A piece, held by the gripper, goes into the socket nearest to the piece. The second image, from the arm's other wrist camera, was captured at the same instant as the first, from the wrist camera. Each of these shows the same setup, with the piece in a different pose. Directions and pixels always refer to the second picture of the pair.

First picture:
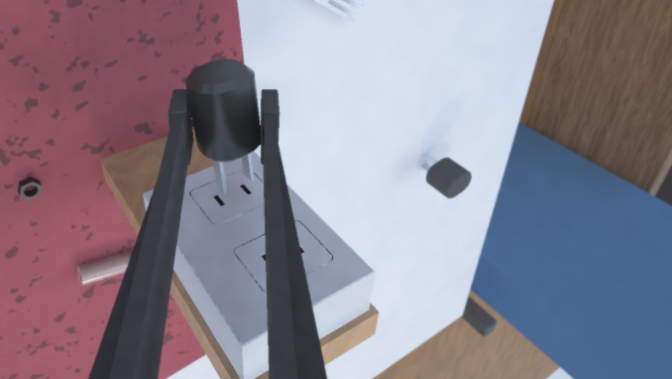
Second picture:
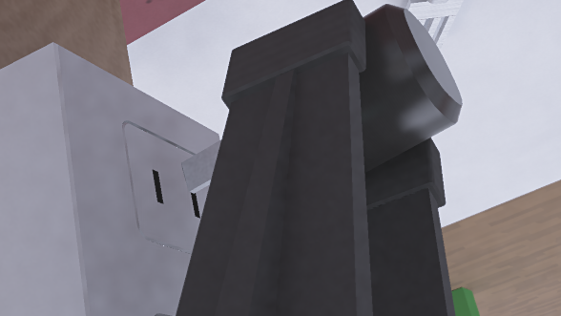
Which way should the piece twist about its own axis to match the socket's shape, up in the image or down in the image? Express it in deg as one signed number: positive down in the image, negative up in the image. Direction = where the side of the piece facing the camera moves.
0
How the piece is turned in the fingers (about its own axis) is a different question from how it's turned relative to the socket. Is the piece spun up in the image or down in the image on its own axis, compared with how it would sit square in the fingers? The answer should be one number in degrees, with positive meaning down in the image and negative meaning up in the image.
31
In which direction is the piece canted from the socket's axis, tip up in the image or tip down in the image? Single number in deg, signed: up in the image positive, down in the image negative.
-6

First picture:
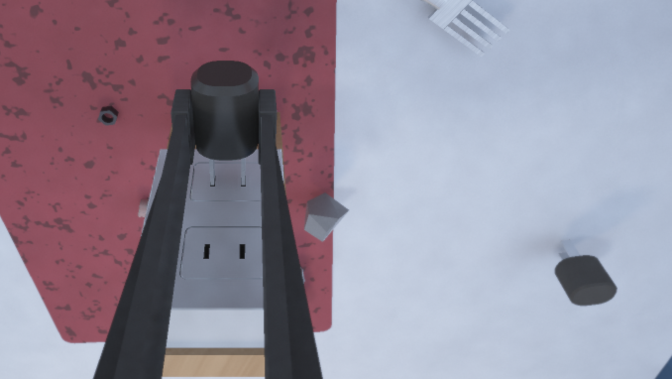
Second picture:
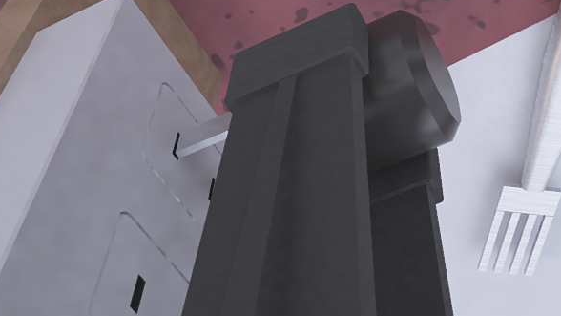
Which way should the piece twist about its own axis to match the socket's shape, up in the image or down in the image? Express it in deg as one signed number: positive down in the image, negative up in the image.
0
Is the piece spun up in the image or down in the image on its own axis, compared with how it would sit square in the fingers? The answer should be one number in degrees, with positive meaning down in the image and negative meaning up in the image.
0
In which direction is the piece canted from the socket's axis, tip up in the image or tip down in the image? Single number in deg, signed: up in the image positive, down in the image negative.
0

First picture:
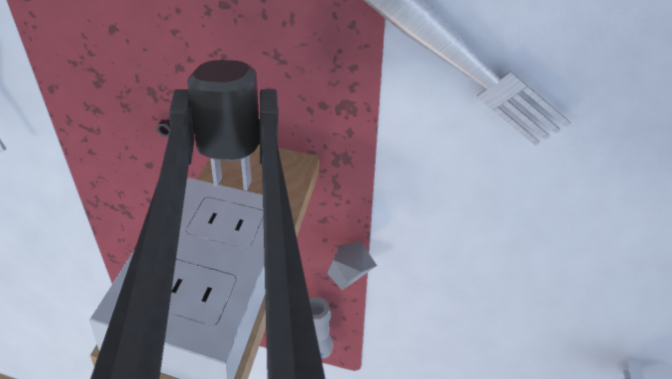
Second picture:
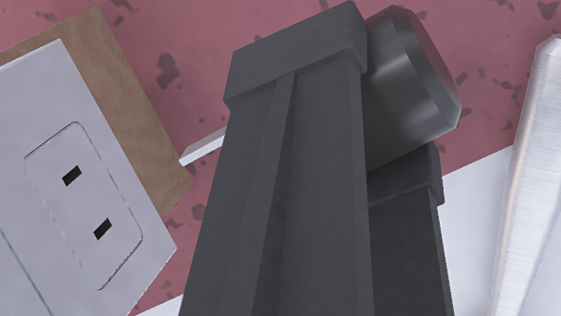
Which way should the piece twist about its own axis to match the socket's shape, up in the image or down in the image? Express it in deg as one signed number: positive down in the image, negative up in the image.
-3
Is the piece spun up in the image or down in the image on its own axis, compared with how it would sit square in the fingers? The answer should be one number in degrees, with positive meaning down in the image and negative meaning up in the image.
-16
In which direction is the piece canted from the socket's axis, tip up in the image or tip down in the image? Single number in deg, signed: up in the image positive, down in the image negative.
-6
